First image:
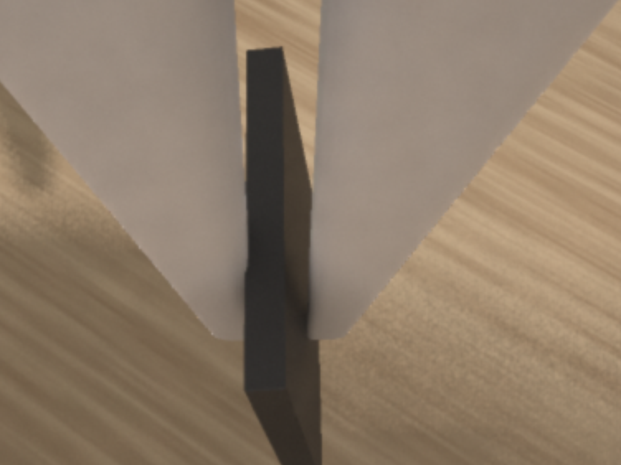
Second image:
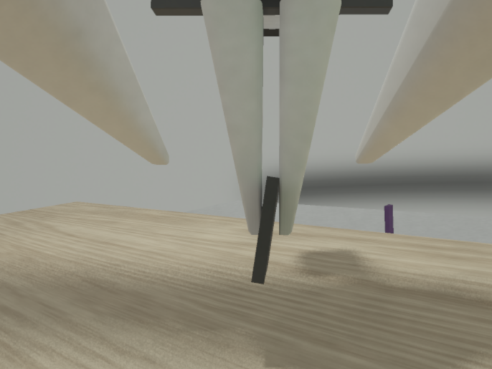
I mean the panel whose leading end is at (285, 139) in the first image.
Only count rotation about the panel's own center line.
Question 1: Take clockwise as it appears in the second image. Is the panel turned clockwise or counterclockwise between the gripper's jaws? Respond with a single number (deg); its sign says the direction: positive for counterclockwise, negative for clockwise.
-8

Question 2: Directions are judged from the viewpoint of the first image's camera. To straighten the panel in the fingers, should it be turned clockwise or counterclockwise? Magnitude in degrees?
8 degrees clockwise

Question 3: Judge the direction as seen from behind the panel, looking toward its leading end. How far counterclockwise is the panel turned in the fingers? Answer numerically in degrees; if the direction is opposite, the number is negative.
8

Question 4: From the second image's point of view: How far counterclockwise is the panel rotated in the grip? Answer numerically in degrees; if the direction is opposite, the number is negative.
-8
